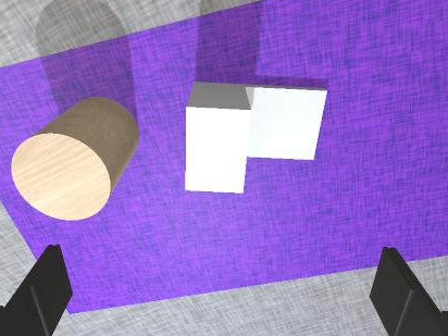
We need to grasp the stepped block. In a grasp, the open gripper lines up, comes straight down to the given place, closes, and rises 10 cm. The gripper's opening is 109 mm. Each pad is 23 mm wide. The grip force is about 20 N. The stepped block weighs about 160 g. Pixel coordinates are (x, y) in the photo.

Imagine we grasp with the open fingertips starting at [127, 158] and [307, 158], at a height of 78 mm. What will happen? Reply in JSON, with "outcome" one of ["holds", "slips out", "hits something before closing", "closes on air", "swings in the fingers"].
{"outcome": "closes on air"}
